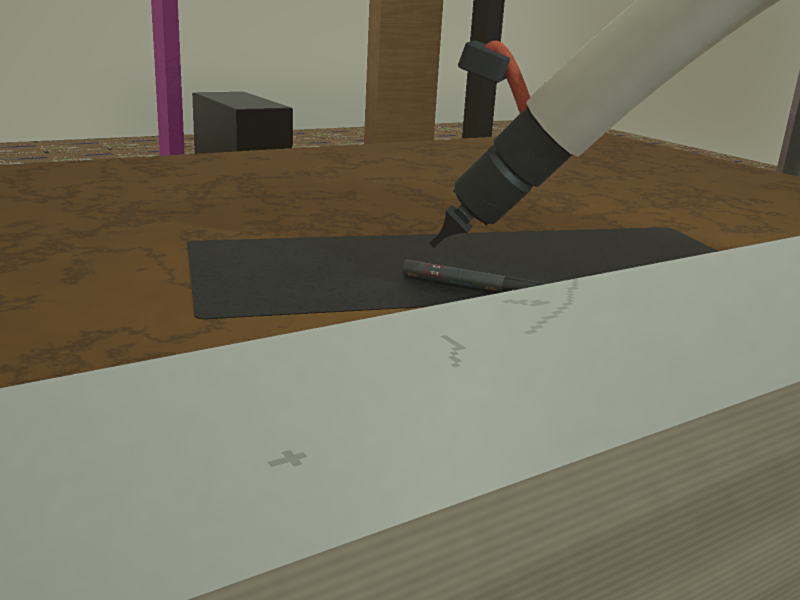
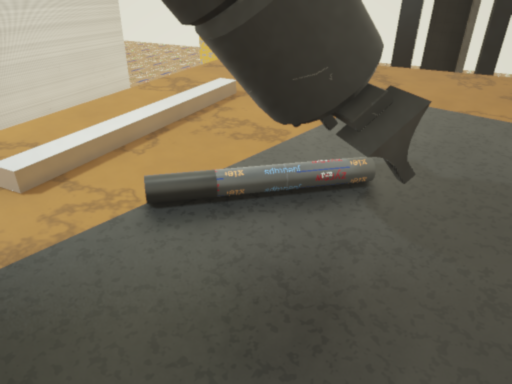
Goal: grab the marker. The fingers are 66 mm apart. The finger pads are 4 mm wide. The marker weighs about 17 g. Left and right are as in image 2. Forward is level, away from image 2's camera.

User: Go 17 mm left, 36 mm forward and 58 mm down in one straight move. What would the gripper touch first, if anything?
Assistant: The table
